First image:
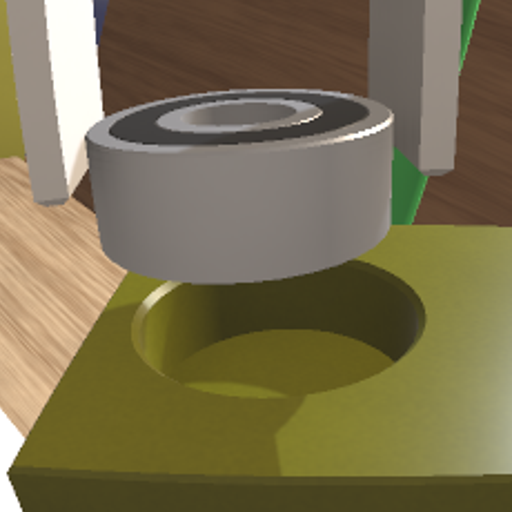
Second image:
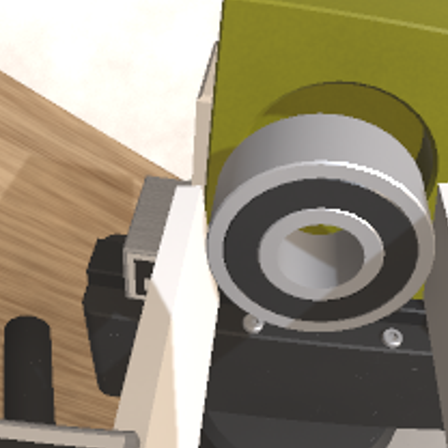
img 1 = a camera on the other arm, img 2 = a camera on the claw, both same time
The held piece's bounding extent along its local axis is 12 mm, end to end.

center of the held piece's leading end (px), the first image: (244, 219)
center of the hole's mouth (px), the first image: (277, 310)
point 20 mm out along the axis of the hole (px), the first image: (269, 139)
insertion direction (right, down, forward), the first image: [0.00, 0.85, 0.53]
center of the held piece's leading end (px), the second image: (320, 204)
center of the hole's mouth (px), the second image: (337, 172)
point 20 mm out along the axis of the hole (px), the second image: (341, 253)
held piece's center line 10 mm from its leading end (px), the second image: (320, 249)
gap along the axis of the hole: 11 mm
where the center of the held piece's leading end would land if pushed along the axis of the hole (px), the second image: (319, 164)
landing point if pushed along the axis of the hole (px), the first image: (251, 306)
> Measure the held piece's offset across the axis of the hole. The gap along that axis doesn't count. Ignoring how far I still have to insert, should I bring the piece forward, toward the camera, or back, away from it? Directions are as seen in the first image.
I should bring it forward.
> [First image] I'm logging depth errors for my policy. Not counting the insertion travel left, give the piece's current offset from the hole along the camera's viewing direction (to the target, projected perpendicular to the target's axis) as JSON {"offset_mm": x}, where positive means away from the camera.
{"offset_mm": 1}
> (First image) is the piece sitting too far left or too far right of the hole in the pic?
too far left
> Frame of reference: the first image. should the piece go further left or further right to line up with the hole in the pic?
further right
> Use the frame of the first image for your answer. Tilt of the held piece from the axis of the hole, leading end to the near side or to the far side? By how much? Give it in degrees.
0 degrees
